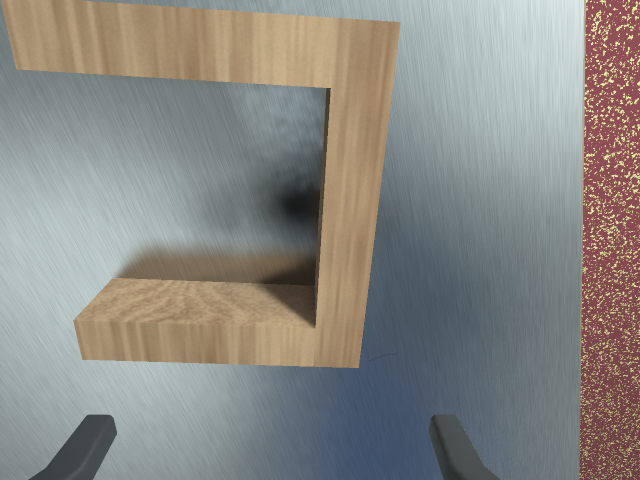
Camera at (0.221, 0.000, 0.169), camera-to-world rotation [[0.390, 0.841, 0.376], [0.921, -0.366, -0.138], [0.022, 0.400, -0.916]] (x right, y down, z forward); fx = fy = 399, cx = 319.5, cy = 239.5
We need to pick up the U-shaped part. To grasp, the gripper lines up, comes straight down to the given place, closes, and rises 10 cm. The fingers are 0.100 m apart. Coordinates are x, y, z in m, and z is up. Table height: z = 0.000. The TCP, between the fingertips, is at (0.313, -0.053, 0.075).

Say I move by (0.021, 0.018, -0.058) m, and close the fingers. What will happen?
A finger hits the U-shaped part on the way in.

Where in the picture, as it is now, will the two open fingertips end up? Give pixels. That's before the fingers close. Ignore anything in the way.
(231, 340) and (446, 341)

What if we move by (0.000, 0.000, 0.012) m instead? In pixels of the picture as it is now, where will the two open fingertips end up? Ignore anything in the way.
(97, 458) and (440, 457)

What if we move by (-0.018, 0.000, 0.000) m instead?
(80, 385) and (412, 386)

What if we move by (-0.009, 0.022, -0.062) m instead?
(207, 281) and (432, 283)

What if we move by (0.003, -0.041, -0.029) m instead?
(65, 402) and (315, 402)

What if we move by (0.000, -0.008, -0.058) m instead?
(158, 324) and (378, 326)

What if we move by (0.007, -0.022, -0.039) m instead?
(122, 375) and (360, 376)
